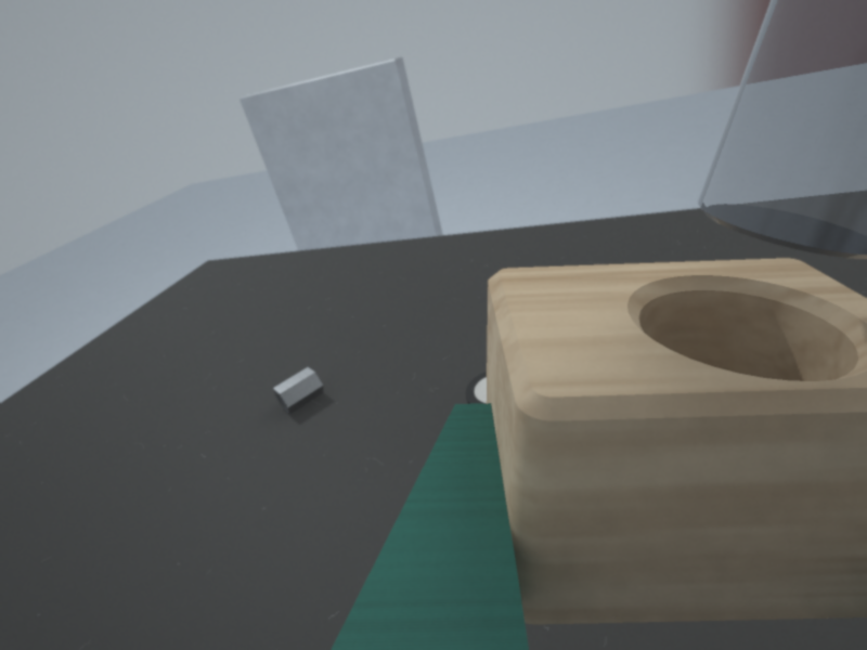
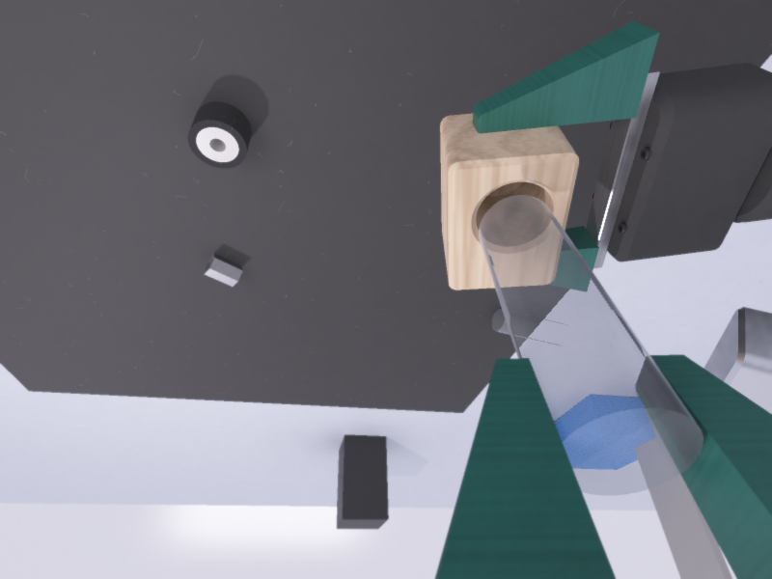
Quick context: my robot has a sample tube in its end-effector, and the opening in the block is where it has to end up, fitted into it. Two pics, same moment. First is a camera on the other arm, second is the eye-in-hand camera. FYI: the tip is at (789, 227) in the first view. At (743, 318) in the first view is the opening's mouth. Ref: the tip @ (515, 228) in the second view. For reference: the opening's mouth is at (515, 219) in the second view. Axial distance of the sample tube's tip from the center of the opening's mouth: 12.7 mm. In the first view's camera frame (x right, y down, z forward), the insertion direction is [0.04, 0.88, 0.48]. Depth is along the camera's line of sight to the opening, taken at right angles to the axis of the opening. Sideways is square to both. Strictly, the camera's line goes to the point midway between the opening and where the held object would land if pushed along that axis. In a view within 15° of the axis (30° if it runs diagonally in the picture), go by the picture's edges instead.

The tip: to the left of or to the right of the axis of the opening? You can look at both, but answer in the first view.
Right

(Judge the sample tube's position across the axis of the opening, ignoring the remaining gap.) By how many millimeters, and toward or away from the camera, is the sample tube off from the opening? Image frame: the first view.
5.3 mm away from the camera.
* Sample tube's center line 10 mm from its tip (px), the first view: (824, 155)
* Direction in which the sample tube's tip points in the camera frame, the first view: [-0.10, 0.86, 0.49]
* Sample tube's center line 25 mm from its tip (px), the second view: (533, 266)
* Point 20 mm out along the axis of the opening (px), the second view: (526, 252)
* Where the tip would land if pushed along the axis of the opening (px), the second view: (508, 208)
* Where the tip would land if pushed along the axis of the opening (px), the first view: (764, 307)
